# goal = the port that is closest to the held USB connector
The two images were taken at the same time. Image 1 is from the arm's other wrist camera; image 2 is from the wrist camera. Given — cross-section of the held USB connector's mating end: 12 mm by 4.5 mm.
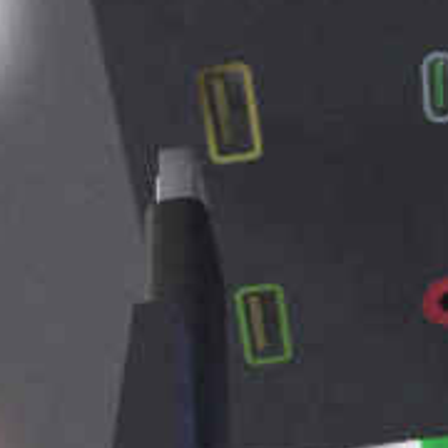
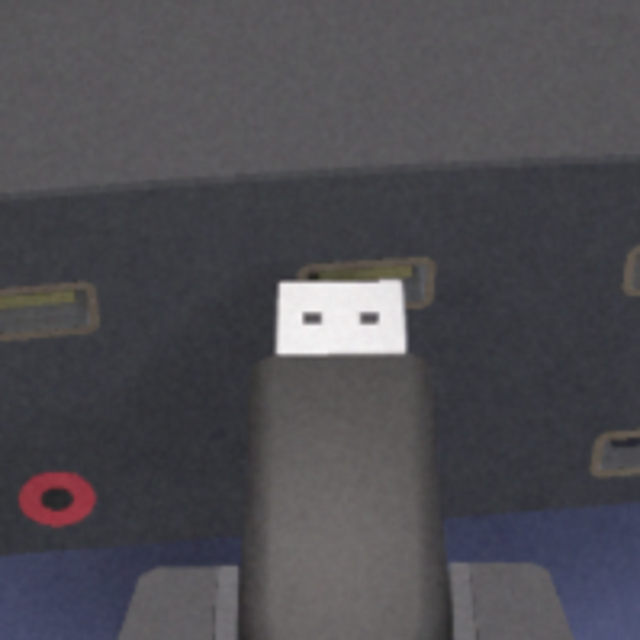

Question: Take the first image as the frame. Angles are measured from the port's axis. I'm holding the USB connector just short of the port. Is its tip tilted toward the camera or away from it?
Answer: Toward the camera.
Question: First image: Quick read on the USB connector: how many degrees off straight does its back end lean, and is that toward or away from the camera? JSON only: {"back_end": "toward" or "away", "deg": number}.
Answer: {"back_end": "away", "deg": 7}
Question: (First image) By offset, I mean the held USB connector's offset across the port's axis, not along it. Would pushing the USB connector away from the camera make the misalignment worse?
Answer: Yes
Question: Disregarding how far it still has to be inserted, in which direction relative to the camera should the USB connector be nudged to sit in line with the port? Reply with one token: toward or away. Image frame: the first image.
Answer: toward
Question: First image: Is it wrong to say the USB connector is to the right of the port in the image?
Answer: Yes
